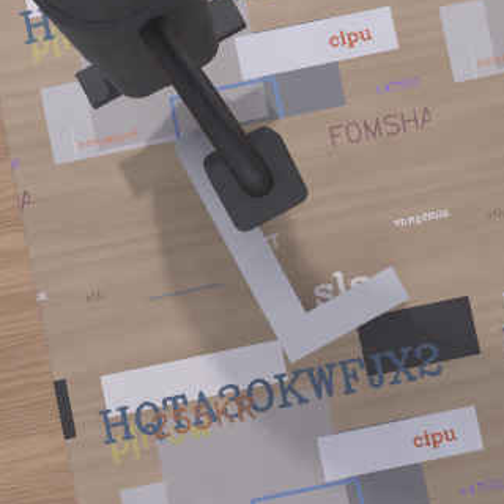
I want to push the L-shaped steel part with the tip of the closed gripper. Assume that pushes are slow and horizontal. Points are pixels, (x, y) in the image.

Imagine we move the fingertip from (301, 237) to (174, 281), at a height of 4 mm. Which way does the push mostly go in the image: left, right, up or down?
left

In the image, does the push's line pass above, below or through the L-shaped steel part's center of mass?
Above it

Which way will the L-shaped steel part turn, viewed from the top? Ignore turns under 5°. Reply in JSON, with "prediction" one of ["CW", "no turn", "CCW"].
{"prediction": "CCW"}
